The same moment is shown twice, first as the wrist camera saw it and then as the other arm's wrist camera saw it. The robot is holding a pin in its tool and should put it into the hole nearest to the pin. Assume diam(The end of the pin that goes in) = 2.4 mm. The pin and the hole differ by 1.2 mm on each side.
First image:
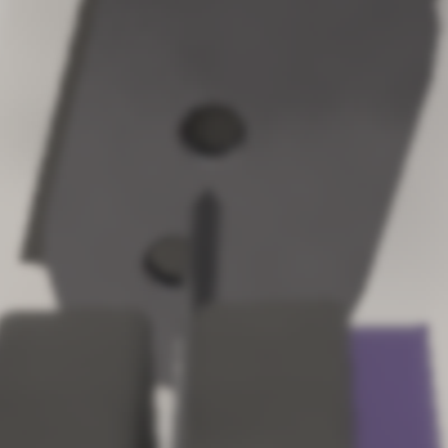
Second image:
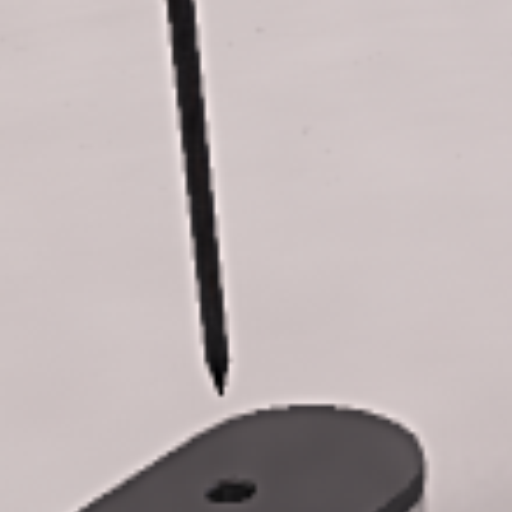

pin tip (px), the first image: (208, 189)
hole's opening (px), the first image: (212, 133)
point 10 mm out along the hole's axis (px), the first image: (207, 184)
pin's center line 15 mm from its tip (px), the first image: (201, 278)
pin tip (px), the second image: (220, 394)
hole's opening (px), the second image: (230, 490)
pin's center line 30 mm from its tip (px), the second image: (188, 85)
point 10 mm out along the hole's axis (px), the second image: (221, 403)
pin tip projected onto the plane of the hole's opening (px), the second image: (231, 490)
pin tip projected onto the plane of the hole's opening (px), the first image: (213, 133)
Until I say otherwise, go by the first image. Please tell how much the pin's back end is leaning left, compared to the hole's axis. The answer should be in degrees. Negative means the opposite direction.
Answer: 0
